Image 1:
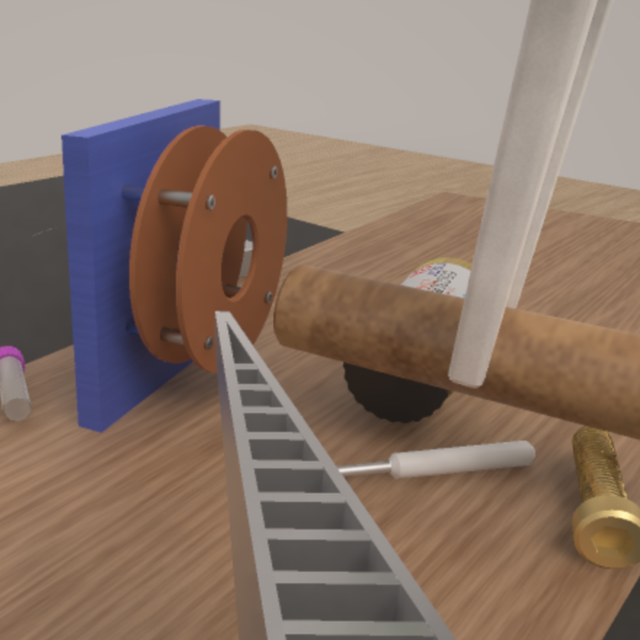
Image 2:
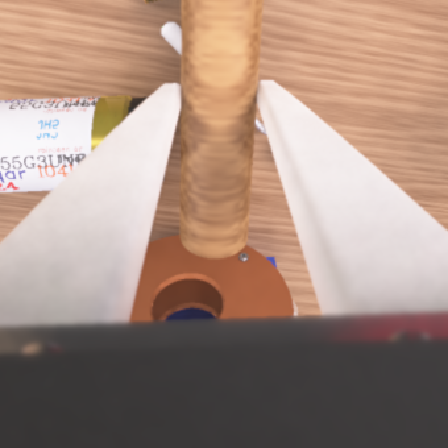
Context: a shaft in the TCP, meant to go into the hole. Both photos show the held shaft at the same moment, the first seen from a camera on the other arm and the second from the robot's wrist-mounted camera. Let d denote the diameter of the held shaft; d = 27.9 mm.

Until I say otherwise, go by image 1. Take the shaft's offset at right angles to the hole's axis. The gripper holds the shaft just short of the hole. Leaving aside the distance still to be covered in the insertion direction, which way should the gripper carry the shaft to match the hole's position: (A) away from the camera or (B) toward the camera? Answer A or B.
A
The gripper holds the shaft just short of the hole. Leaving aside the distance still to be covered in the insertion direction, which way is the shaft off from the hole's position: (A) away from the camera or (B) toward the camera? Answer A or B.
B
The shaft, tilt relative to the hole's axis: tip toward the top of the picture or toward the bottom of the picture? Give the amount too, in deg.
3° up
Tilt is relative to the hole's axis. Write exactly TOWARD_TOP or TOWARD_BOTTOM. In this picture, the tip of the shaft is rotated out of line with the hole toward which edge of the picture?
TOWARD_TOP
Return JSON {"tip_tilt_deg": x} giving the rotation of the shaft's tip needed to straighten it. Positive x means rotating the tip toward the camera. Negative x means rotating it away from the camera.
{"tip_tilt_deg": 3}
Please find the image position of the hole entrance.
(240, 258)
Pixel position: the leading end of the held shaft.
(290, 304)
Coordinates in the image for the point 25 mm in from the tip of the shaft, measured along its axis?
(361, 321)
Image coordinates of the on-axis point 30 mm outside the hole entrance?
(321, 271)
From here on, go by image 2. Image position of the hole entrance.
(187, 301)
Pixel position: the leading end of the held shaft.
(213, 237)
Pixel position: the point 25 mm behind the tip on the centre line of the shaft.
(215, 184)
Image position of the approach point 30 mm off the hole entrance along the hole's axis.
(183, 242)
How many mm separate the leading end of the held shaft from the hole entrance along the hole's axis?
24.1 mm
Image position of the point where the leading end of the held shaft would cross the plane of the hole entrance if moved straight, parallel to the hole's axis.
(215, 283)
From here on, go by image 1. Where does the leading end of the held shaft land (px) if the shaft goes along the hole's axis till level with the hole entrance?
(225, 293)
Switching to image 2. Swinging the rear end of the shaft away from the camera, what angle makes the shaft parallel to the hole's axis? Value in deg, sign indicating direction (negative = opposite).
-1
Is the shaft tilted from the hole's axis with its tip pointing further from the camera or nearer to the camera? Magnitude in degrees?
1° nearer
